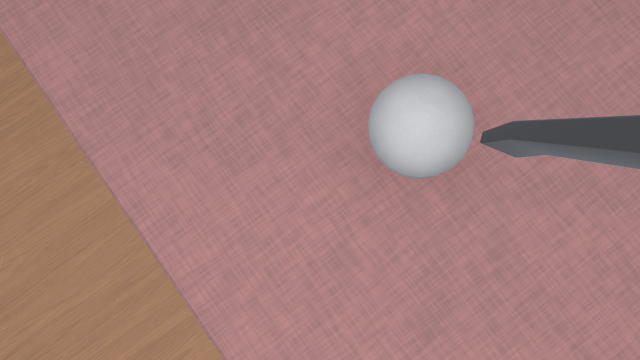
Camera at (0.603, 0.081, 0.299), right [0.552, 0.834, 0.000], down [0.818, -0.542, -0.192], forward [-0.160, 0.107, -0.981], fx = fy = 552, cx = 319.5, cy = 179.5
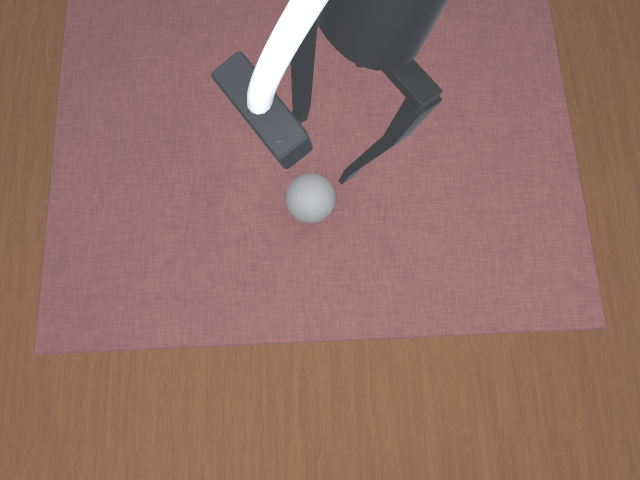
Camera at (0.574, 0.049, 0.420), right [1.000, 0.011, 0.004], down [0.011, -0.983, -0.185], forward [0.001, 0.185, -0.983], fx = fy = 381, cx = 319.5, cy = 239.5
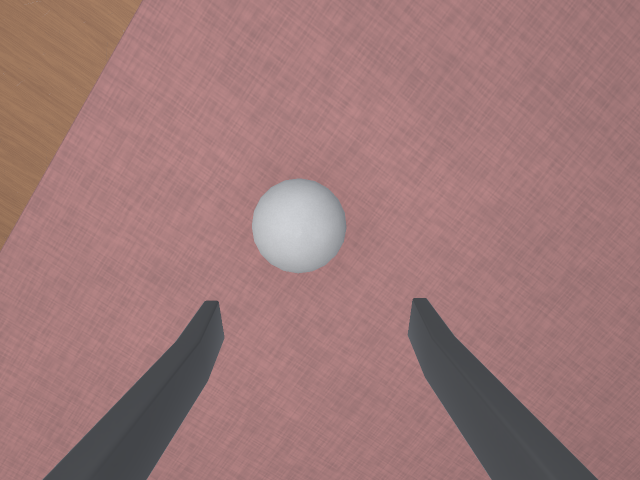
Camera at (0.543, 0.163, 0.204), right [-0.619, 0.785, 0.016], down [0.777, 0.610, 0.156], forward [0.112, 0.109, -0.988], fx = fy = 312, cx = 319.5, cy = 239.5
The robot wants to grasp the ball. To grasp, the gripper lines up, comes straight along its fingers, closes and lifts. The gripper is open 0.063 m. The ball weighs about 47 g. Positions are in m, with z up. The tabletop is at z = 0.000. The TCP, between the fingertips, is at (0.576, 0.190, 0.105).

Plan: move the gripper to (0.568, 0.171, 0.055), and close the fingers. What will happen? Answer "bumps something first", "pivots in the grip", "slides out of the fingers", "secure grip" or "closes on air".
closes on air

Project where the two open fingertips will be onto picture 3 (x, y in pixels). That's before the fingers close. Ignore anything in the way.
(230, 244) and (360, 242)

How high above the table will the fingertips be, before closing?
0.055 m
